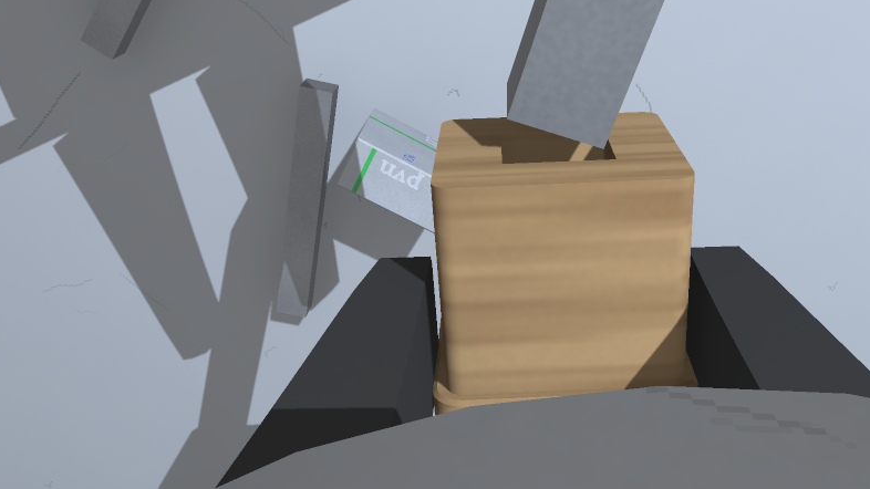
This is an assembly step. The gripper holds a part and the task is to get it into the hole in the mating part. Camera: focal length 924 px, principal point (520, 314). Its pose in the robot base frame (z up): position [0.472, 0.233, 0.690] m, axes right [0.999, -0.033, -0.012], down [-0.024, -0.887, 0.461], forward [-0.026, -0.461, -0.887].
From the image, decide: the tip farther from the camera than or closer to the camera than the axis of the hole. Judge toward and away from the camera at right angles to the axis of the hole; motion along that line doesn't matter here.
Farther
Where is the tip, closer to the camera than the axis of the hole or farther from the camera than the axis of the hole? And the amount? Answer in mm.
Farther, 1.6 mm
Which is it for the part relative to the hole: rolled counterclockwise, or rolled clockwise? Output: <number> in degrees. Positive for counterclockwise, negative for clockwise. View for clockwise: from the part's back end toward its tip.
0
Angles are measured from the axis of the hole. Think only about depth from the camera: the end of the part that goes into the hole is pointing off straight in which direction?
Away from the camera
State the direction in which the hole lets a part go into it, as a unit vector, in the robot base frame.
[0.00, -1.00, 0.02]
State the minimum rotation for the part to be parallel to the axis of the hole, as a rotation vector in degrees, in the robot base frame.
[-6, 0, 20]
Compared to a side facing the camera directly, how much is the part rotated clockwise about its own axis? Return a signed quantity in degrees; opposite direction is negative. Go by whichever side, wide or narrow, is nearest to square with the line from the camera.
-10
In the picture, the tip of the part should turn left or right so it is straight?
right
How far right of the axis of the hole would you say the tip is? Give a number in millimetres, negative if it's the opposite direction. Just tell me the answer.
-0.2
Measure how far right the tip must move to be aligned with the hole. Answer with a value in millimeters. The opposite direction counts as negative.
0.2
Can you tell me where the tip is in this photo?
(553, 115)
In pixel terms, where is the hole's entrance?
(555, 145)
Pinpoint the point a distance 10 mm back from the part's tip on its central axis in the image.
(587, 24)
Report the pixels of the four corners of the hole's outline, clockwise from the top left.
(500, 133), (603, 129), (616, 159), (502, 163)
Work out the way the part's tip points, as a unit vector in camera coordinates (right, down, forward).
[-0.32, 0.79, 0.52]
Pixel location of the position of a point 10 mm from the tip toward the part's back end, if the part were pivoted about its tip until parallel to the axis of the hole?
(552, 17)
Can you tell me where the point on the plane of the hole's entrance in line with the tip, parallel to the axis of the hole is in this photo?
(554, 141)
